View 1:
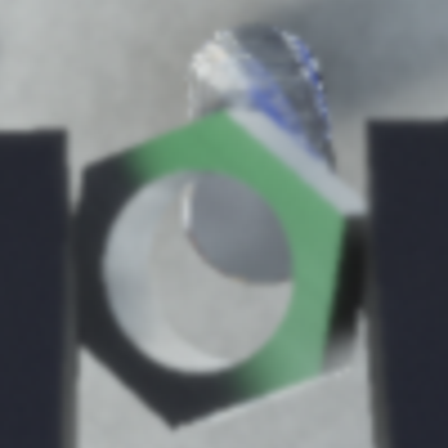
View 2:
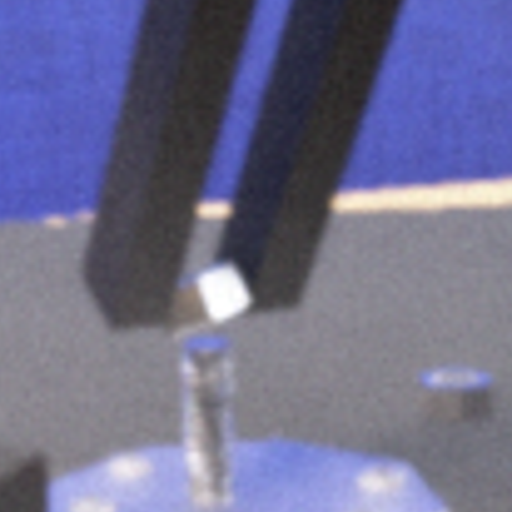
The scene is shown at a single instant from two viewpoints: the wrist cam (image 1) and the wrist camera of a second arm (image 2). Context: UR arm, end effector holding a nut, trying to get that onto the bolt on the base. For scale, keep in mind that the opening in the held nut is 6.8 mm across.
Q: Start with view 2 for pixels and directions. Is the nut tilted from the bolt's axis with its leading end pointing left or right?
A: Right
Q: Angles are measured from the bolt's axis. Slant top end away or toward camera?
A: toward
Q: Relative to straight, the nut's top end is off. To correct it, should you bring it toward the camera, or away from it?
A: toward
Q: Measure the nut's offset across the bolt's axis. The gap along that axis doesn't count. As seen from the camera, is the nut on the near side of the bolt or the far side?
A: near
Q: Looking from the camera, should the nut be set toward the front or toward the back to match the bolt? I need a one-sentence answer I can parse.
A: It should be set toward the back.
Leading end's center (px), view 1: (238,265)
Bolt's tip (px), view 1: (261,209)
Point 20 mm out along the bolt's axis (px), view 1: (272,375)
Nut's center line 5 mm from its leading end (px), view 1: (199,269)
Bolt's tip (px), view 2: (207,342)
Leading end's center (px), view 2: (204,320)
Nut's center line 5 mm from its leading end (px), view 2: (189,280)
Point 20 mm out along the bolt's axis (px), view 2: (204,174)
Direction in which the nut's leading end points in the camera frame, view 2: [0.37, 0.90, 0.22]
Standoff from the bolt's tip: 3 mm
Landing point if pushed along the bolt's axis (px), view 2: (205,345)
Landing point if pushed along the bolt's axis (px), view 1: (237,242)
